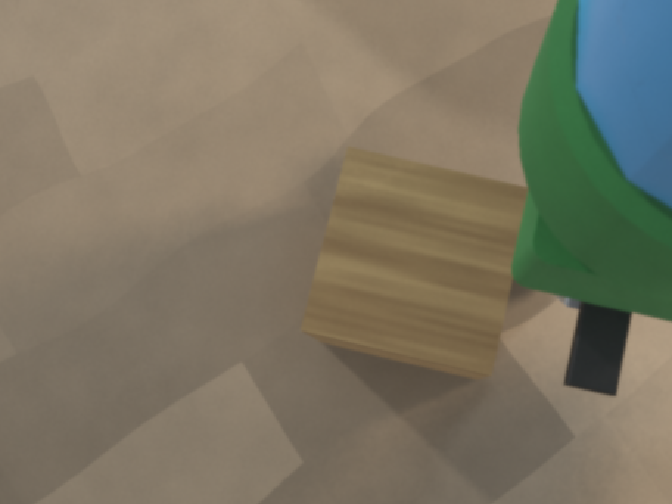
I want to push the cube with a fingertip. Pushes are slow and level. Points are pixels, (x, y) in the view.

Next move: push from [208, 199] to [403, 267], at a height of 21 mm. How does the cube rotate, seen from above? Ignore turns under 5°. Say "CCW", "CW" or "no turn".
no turn

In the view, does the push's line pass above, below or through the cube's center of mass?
Through it

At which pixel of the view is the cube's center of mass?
[417, 272]

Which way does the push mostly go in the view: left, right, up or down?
right
